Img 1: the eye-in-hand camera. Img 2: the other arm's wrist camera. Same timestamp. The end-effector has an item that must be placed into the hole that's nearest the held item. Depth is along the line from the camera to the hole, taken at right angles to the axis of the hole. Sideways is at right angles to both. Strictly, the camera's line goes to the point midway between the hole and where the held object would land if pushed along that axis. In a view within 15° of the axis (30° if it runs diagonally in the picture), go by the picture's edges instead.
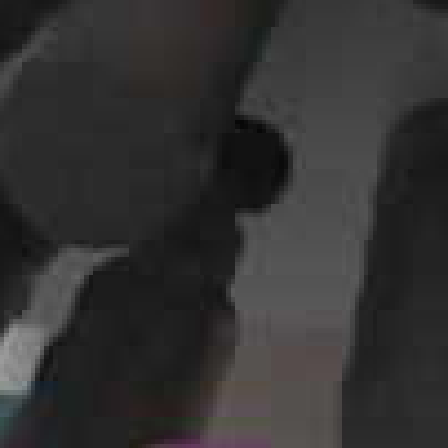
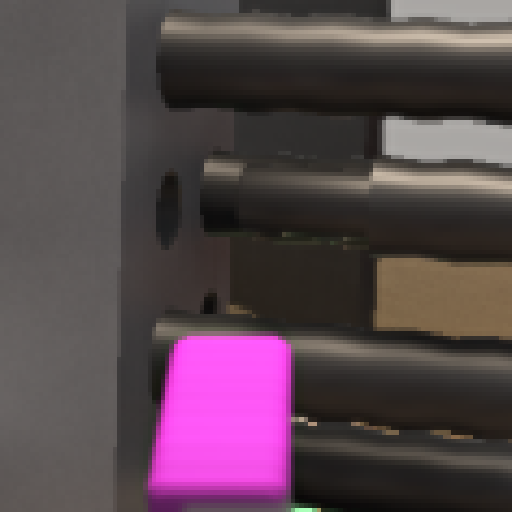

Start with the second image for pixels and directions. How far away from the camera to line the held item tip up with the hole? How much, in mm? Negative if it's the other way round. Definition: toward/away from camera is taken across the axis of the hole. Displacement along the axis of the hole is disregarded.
3.0
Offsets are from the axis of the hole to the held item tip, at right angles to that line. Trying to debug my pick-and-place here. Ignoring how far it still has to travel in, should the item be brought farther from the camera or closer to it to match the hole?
Farther
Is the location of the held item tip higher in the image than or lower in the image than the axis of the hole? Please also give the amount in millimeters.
higher, 2.4 mm
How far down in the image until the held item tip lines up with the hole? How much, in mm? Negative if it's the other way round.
2.4
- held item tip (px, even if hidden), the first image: x=194, y=236
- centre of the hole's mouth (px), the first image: x=240, y=165
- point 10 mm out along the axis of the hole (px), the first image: x=224, y=203
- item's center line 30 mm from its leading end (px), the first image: x=124, y=398
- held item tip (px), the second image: x=245, y=197
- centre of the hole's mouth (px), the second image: x=169, y=209
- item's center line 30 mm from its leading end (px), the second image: x=466, y=212
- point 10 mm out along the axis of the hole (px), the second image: x=238, y=214
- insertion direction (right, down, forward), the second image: [-0.98, -0.06, 0.21]
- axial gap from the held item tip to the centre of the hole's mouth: 11.6 mm
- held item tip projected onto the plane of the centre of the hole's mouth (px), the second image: x=163, y=192
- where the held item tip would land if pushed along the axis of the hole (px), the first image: x=214, y=189
